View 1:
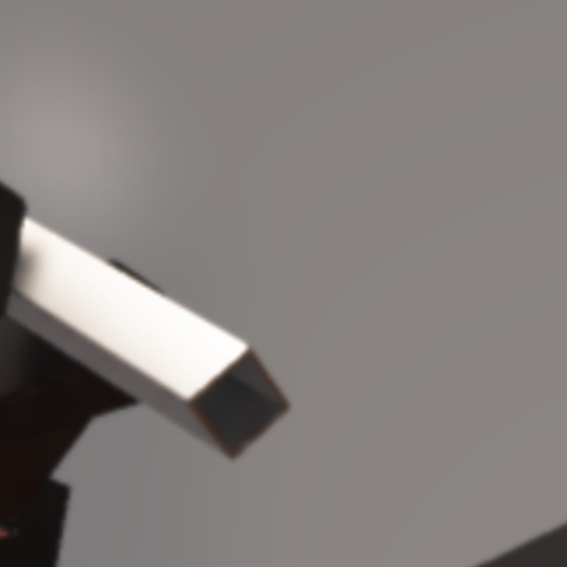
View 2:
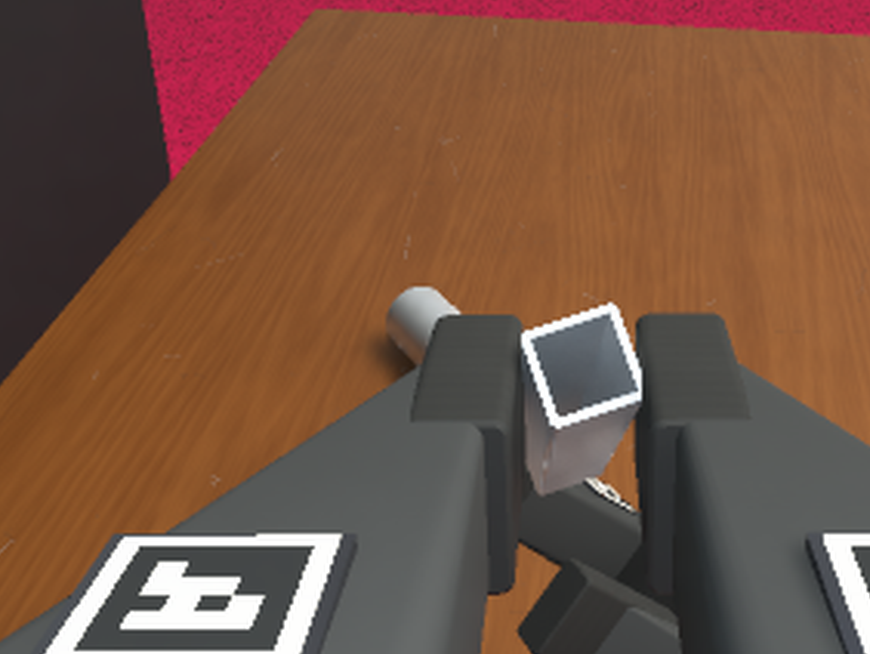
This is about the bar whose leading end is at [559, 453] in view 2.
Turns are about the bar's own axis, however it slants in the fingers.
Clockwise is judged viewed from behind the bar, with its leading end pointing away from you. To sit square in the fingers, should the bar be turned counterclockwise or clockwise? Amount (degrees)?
clockwise, 19°

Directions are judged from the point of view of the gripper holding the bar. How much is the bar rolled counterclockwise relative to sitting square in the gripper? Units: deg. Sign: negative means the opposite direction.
19

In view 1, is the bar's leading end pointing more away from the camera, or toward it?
toward
